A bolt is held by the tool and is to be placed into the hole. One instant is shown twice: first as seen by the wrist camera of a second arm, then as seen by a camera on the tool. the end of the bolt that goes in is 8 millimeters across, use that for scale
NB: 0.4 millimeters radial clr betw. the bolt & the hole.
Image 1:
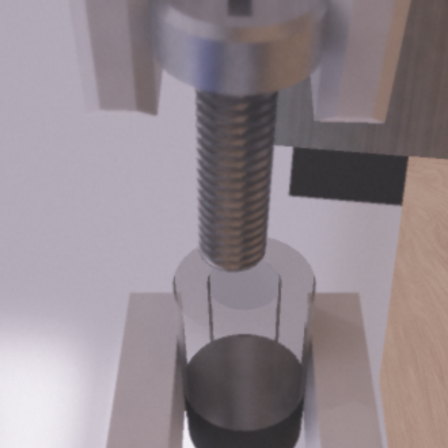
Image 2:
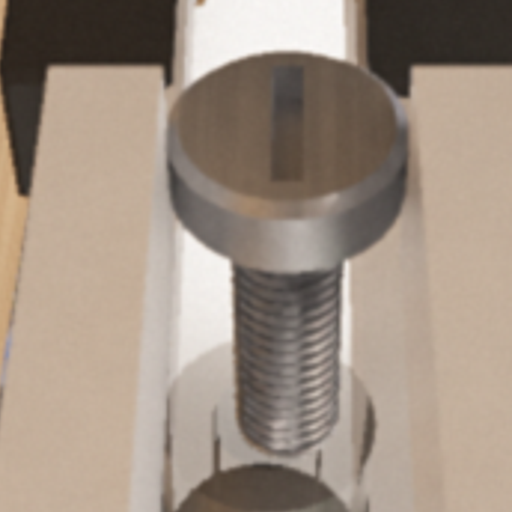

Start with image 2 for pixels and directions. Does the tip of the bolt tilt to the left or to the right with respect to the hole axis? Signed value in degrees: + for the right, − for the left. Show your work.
Tip at [287, 418]
30 mm back along its center line: [287, 128]
If it were straight, that would be at [303, 139]
The difference has a component of 16.6 px to the left
At about 16.23 px/mm, that's 16.6 / 16.23 = 1.0 mm
Its tail end leans asin(1.0 / 30) = 2° that way, so its tip points to the right
Answer: 2

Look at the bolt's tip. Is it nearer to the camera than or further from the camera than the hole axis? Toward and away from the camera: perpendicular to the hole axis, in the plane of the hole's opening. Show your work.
Image 2: tip at [287, 418], hole at [268, 420]
Image 1: tip at [232, 249], hole at [244, 282]
Let g be the gap along the axis, d the offset away from image 2's camera, and s the offset to the right in image 2
s ≈ 1.4 mm
In image 2 it looks 0.2 mm out along the axis: 0.57 g + 0.82 d - 0.01 s = 0.2
In image 1 it looks 3.8 mm out along the axis: 0.71 g - 0.71 d + 0.03 s = 3.8
Solving: g = 3.3 mm, d = -2.0 mm
Answer: nearer

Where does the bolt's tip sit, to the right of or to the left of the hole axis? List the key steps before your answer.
Tip at [287, 418], hole at [268, 420]
Gap along the axis ≈ 3.3 mm
Pushed straight in, it lands at [285, 443]
Its miss has a component of 18.6 px to the right
Scale that way ≈ 12.91 px/mm
Offset = 18.6 / 12.91 = 1.4 mm
Answer: right

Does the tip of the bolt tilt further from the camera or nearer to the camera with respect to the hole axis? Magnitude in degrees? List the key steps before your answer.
If it were straight, the bolt would be seen about 35° from end-on
It's seen about 37° from end-on
Its tail end leans 37 - 35 = 2° further from the camera, so its tip points nearer to the camera
Answer: nearer, 2°
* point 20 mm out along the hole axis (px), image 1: [244, 135]
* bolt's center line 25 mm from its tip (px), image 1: [238, 46]
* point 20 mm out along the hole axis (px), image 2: [275, 254]
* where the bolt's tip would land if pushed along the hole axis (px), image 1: [232, 270]

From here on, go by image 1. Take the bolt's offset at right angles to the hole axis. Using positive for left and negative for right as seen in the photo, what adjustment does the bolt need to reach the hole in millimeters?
-1.3 mm

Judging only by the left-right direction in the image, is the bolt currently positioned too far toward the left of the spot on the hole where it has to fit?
Yes
